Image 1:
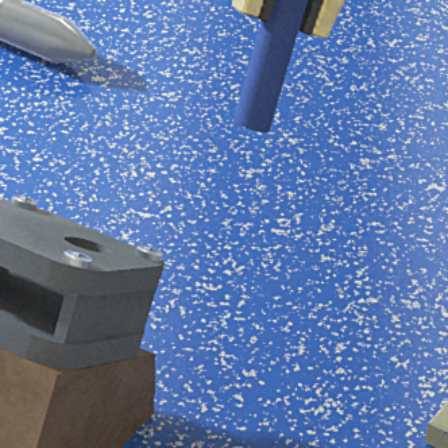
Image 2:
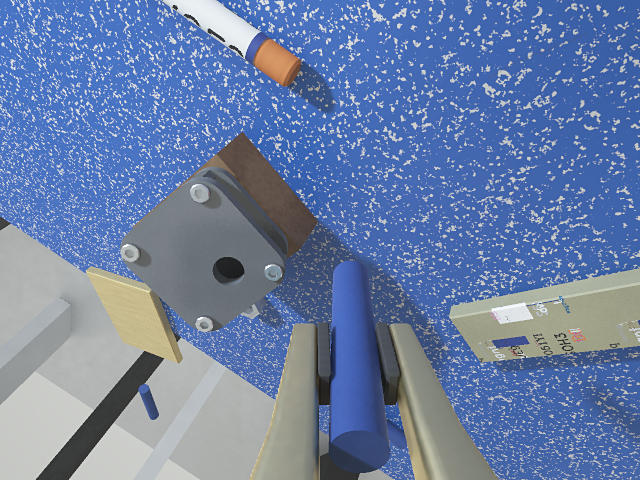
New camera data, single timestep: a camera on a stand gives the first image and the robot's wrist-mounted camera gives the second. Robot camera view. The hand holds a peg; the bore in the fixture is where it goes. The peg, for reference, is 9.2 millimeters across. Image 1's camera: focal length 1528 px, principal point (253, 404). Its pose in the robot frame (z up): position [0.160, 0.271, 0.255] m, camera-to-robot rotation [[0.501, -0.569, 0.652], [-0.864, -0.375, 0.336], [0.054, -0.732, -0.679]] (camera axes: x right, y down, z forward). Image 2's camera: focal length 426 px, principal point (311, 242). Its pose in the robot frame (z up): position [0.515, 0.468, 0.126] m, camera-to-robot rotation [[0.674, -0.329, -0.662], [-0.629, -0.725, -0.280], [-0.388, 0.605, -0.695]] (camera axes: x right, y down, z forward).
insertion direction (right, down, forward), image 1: [-0.30, 0.92, 0.26]
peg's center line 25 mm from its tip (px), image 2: (353, 334)
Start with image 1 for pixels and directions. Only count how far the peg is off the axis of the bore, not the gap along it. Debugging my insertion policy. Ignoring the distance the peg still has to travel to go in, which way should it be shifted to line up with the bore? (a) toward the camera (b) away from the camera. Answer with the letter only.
a
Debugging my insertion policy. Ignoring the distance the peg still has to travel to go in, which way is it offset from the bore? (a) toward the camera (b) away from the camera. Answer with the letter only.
b
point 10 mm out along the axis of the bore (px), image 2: (223, 284)
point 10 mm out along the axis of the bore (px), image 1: (99, 203)
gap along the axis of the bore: 34.2 mm
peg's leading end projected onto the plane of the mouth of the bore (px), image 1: (211, 257)
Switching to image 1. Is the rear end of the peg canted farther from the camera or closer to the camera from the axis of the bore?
closer
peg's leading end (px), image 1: (251, 126)
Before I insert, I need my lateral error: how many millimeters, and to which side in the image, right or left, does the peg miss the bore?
29.4 mm, right
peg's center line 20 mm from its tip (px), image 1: (274, 46)
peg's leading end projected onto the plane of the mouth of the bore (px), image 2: (341, 232)
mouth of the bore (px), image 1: (87, 244)
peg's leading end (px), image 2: (350, 276)
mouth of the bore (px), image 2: (228, 271)
